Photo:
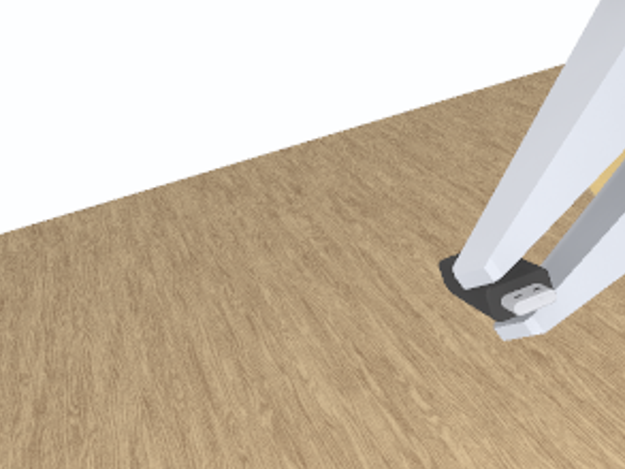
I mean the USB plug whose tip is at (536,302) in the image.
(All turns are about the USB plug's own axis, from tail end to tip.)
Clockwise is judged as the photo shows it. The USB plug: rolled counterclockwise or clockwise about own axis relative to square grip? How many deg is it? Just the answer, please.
clockwise, 18°
